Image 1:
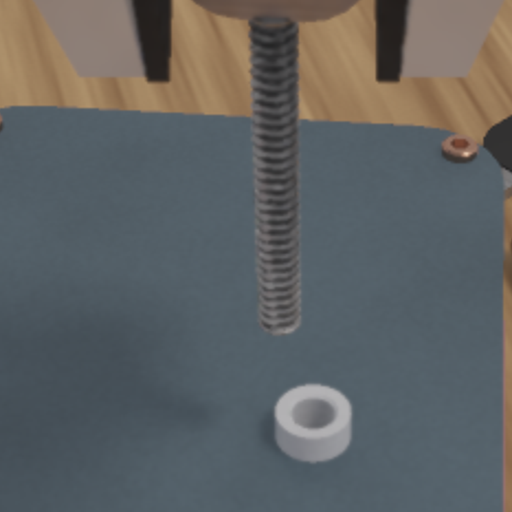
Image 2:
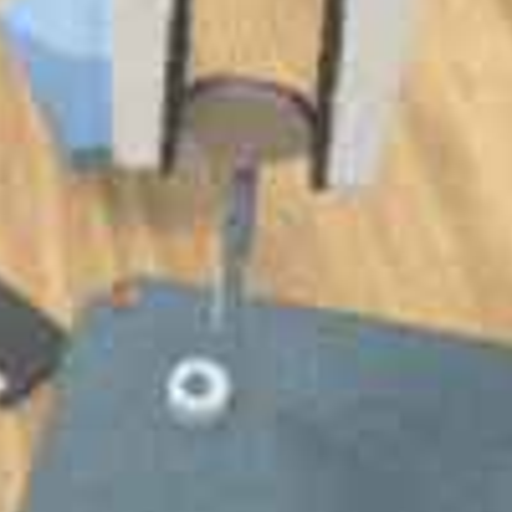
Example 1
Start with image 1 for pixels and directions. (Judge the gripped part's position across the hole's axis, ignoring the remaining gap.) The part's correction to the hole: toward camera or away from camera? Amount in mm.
Away from camera, 1 mm.

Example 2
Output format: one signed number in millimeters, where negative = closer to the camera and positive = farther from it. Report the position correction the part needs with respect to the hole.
1

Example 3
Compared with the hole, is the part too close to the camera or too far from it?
Too close

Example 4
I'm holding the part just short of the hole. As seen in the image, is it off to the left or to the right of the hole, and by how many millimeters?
To the left, 3 mm

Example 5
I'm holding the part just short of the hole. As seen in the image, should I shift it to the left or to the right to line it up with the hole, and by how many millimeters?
To the right, 3 mm

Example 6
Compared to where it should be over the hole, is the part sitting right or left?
left
